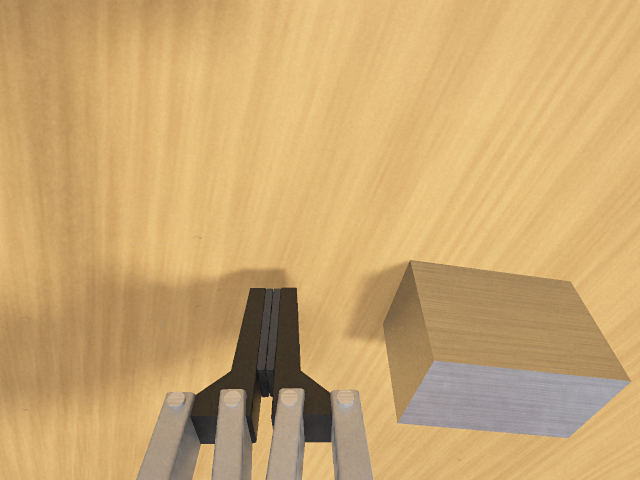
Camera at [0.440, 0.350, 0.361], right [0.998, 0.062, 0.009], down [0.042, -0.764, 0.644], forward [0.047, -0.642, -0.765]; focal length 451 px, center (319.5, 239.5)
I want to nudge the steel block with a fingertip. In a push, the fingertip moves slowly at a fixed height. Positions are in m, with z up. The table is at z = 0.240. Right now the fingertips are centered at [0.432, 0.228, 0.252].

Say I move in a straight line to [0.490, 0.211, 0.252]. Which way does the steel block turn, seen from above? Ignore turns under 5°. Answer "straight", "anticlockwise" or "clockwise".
anticlockwise

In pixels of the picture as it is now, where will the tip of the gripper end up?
[423, 338]

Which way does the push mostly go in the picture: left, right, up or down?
right

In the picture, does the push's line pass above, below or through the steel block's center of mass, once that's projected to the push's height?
Below it
